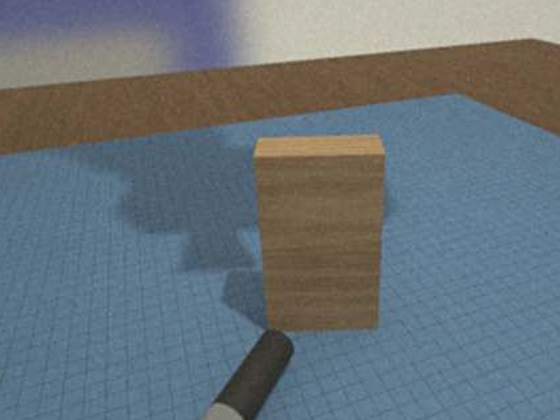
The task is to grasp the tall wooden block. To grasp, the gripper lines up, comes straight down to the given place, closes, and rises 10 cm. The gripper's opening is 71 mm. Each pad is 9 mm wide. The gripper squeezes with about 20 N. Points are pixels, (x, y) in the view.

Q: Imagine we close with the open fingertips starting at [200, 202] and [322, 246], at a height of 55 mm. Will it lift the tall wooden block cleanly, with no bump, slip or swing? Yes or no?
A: No
